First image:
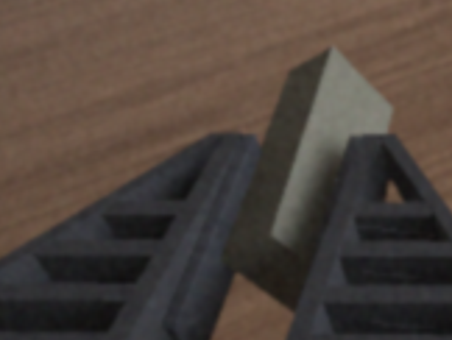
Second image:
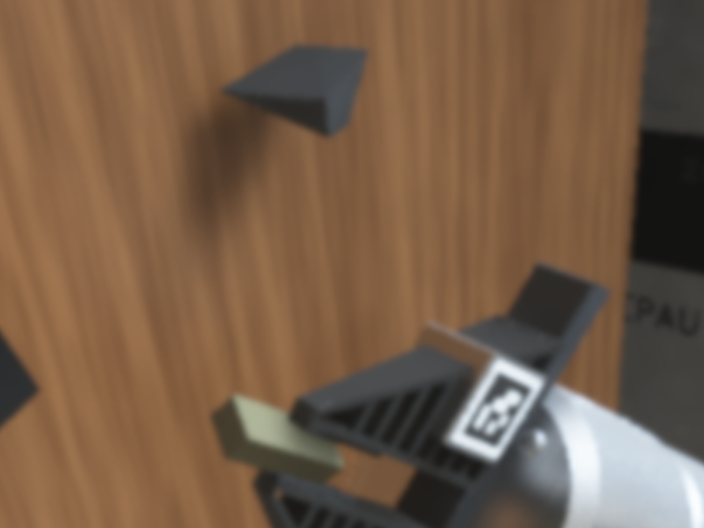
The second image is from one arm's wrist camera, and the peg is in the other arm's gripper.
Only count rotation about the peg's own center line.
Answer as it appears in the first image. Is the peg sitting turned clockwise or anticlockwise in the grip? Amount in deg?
30.3° anticlockwise
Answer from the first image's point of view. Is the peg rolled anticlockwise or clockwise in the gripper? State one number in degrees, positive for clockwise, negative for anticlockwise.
-30.3
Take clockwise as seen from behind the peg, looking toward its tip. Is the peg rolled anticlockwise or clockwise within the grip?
anticlockwise
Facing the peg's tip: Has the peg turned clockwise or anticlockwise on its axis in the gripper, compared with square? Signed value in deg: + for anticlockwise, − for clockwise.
-30.3
